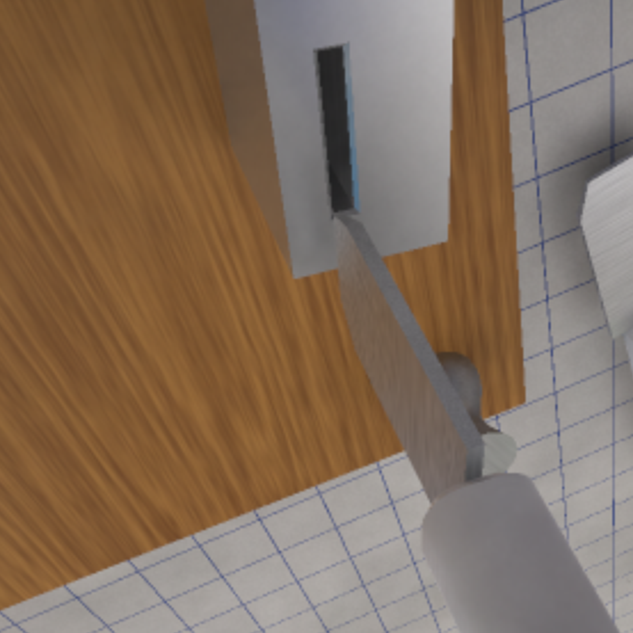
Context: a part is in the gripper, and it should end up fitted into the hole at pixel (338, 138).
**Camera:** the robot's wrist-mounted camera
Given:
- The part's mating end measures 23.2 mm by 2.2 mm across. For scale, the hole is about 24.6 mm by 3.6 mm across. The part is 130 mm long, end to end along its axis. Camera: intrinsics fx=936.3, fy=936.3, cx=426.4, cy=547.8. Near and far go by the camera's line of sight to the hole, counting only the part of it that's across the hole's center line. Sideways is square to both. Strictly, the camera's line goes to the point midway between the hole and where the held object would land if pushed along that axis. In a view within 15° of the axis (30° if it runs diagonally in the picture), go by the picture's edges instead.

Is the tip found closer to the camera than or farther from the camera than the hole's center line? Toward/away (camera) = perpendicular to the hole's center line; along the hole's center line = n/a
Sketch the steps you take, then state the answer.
Tip at (340, 257), hole at (338, 138)
Gap along the axis ≈ 6.0 mm
Pushed straight in, it lands at (328, 233)
Its miss has a component of 76.3 px farther from the camera
Scale that way ≈ 5.79 px/mm
Offset = 76.3 / 5.79 = 13.2 mm
Answer: Farther
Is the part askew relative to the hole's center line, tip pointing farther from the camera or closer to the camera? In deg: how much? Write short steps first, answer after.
If it were straight, the part would be seen about 40° from end-on
It's seen about 42° from end-on
Its tail end leans 42 - 40 = 2° farther from the camera, so its tip points closer to the camera
Answer: Closer, 2°
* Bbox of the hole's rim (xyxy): [318, 48, 355, 215]
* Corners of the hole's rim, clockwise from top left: (318, 53), (344, 48), (355, 210), (333, 215)
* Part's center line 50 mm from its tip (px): (471, 508)
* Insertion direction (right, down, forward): [-0.36, -0.77, 0.53]
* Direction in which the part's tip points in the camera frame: [-0.37, -0.78, 0.51]
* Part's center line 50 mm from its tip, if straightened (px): (469, 502)
